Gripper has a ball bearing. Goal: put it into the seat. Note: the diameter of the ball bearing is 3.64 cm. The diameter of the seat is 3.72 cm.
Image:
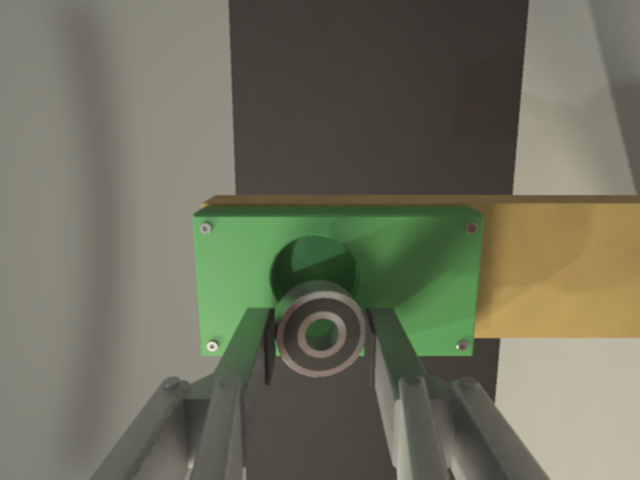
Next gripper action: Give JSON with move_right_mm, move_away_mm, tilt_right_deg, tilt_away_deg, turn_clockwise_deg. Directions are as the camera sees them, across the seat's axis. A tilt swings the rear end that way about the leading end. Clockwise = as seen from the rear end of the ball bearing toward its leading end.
{"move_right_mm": -1.3, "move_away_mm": -17.4, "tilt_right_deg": -10, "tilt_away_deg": 1, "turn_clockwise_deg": 0}
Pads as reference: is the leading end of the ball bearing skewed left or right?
left
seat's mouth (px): (314, 278)
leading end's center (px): (316, 321)
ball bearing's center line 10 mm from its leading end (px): (320, 330)
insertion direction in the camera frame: [0.00, -0.23, 0.97]
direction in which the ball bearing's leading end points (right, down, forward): [-0.17, -0.22, 0.96]
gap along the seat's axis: 5.1 mm
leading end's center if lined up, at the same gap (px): (314, 282)
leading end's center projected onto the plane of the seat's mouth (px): (316, 316)
